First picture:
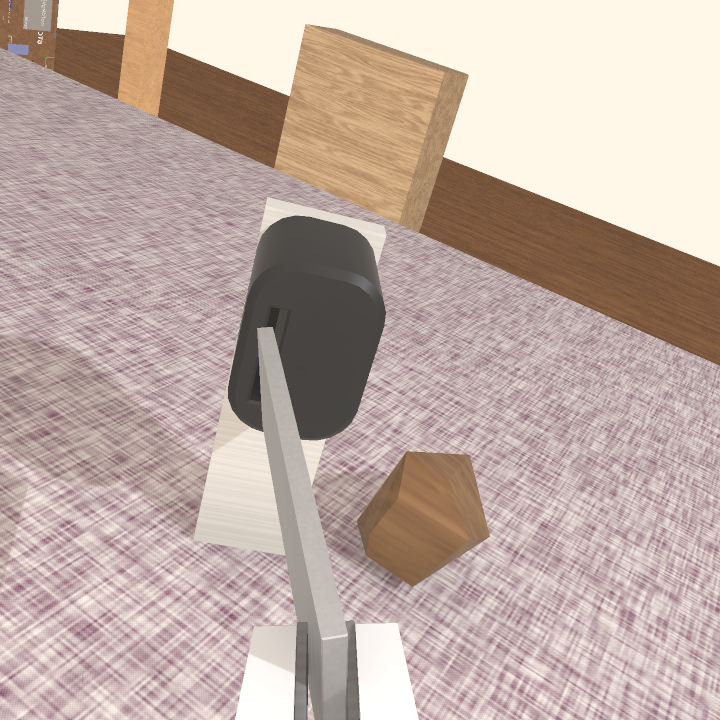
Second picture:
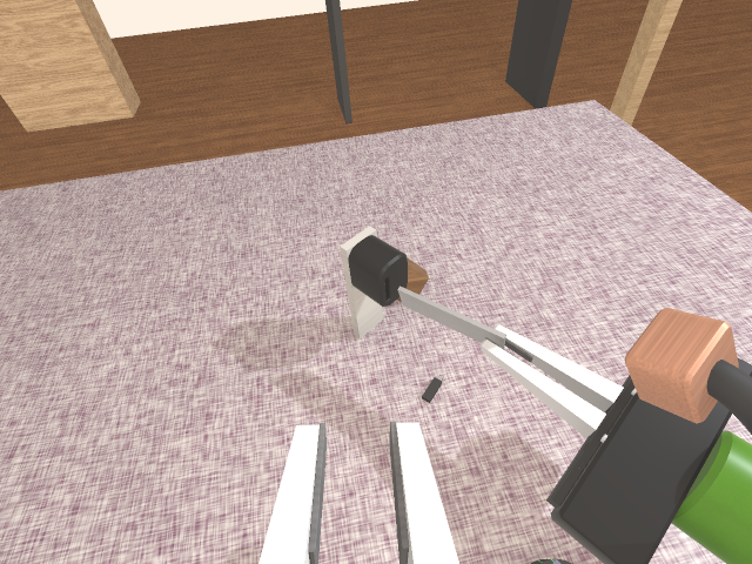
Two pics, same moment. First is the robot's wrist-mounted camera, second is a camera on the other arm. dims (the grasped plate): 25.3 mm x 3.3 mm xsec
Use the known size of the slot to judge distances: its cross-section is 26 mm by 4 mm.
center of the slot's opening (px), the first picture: [268, 357]
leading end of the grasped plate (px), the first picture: [267, 377]
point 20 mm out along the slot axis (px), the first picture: [263, 401]
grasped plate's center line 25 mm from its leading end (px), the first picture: [280, 443]
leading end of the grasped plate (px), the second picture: [401, 295]
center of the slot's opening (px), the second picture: [387, 289]
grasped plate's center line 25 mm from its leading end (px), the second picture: [429, 309]
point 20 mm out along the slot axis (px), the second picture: [406, 302]
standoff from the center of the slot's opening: 14 mm
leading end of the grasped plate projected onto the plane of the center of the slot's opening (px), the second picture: [387, 287]
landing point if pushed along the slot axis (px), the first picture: [270, 348]

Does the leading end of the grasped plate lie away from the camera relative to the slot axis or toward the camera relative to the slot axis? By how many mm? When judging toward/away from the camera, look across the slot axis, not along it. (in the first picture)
toward, 3 mm

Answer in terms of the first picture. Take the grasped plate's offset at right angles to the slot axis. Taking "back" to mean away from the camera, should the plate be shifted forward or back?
back

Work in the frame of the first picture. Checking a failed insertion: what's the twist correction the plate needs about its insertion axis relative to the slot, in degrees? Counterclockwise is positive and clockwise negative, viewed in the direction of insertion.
-14.3°

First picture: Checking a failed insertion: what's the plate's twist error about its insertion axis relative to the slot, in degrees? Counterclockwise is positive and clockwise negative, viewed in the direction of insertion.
14.3°

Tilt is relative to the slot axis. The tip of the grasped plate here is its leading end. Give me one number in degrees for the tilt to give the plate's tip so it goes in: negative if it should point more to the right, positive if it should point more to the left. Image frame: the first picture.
-9.2°

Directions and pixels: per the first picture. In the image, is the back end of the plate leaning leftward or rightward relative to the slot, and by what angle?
Rightward, 9.2°

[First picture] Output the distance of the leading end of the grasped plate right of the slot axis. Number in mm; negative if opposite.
0

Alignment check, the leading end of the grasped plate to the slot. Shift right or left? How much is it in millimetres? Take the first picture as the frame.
0 mm

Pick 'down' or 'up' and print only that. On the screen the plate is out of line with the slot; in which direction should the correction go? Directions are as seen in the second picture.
down

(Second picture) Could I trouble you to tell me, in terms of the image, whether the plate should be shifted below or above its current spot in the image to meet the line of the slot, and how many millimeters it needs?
Below, 1 mm
